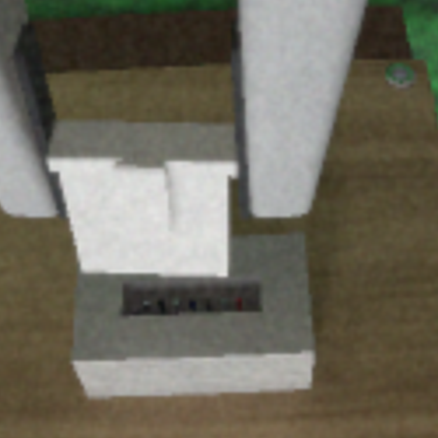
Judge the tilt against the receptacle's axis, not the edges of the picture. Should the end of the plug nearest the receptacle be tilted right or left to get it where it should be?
right
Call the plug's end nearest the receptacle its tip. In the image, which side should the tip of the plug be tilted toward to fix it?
Right
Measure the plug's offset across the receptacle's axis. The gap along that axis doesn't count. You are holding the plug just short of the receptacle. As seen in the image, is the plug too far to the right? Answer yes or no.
No
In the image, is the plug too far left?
Yes
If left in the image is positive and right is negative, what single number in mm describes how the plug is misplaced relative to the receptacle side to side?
+3 mm
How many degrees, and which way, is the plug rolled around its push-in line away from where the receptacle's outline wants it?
3.5° clockwise.
